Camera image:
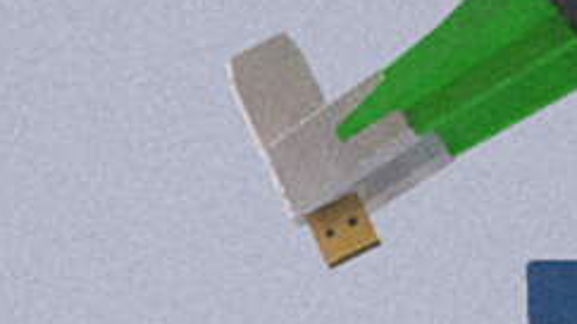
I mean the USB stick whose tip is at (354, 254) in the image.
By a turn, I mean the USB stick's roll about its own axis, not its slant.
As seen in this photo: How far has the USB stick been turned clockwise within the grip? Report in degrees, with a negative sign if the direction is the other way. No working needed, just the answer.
17
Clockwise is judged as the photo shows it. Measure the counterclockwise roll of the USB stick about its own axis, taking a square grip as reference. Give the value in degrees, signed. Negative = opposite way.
-17
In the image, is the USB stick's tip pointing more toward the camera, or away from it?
toward
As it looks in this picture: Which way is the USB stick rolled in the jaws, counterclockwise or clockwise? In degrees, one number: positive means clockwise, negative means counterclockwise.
17
